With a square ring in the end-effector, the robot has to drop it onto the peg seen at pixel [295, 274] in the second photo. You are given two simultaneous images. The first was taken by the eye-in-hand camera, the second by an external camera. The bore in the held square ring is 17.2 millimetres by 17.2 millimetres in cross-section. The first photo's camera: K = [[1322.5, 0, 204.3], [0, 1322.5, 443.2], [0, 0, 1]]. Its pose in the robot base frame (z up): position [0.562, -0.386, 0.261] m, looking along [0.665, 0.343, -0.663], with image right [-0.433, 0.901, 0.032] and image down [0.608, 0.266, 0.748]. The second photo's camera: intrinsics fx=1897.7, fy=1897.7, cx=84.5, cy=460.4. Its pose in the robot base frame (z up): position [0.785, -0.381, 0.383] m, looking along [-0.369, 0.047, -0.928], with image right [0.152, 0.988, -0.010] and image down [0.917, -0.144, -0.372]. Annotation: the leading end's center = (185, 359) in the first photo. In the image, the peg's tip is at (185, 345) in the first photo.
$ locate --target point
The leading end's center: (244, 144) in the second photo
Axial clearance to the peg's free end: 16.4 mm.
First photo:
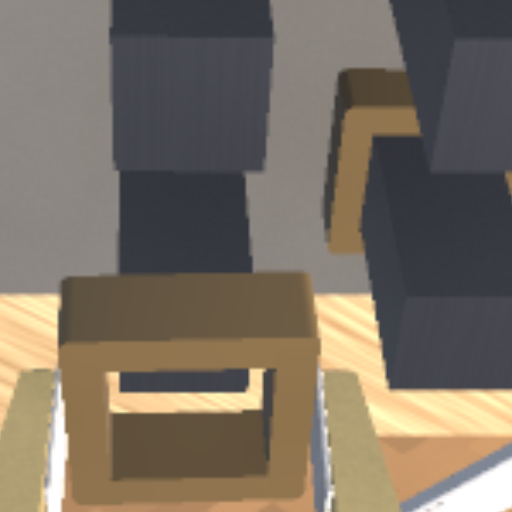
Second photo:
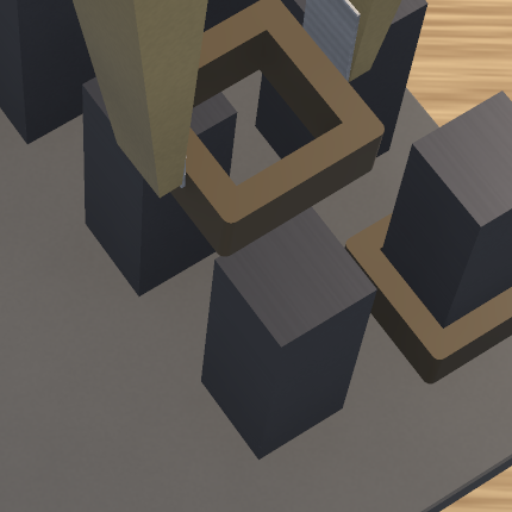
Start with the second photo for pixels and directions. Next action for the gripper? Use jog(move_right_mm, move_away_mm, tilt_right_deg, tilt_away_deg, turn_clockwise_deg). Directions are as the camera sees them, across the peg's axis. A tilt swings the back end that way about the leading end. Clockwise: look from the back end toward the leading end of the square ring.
jog(9.9, -9.8, -2, 0, 1)
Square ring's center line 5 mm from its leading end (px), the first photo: (187, 393)
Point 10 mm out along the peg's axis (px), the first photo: (187, 404)
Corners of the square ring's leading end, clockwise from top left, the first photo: (58, 274), (312, 268), (296, 433), (74, 439)
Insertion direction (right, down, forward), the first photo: [-0.03, -0.75, 0.66]
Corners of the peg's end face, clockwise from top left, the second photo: (214, 259), (309, 203), (377, 289), (281, 347)
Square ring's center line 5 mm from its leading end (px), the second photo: (248, 125)
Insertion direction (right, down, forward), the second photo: [0.01, 0.37, 0.93]
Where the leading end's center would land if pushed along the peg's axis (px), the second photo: (237, 204)
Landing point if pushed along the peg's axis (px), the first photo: (182, 260)
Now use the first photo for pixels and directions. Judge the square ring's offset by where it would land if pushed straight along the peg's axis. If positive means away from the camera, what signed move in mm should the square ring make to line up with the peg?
+14 mm
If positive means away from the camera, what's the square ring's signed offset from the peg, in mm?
-14 mm
